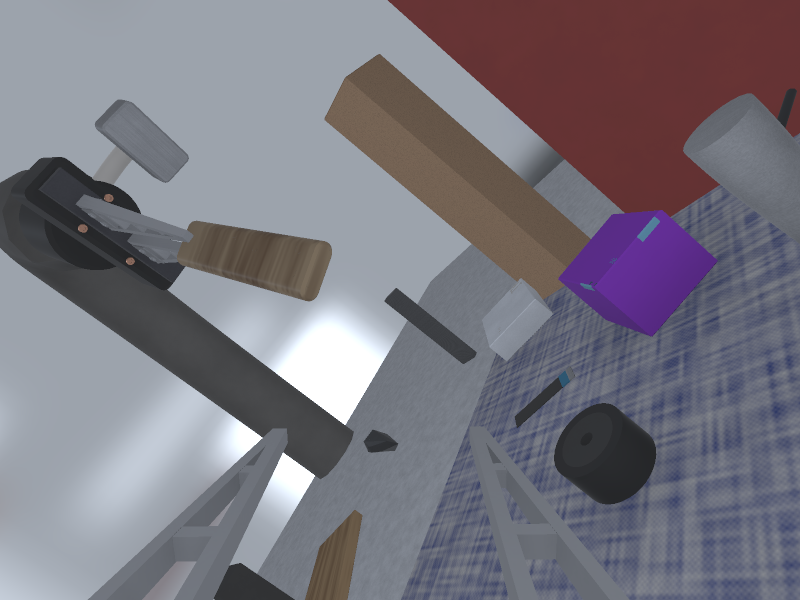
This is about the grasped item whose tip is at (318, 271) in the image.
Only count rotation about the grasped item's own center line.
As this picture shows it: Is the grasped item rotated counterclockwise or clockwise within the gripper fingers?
counterclockwise
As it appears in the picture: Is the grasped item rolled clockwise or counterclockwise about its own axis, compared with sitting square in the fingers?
counterclockwise
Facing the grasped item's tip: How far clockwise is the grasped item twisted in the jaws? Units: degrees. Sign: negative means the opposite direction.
-16
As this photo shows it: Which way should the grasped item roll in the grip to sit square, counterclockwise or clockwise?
clockwise
